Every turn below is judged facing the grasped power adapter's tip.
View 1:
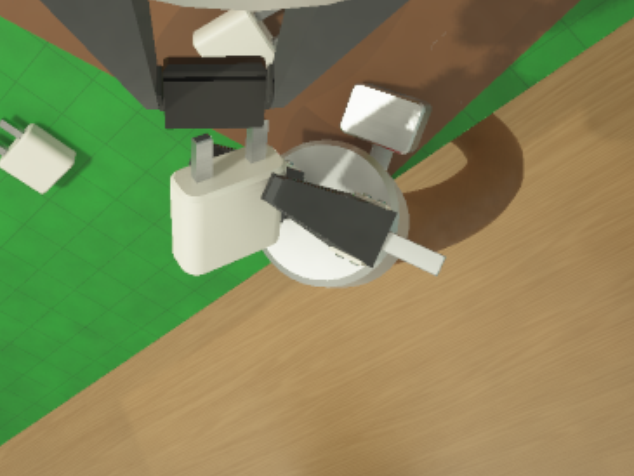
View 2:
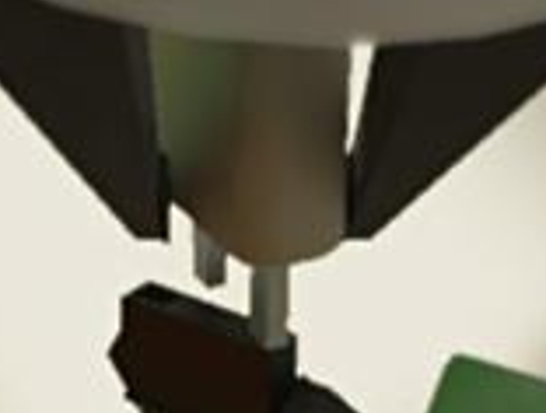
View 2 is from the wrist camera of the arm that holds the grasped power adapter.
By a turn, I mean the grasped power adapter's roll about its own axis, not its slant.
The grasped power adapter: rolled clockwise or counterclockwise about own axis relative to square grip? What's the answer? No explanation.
clockwise
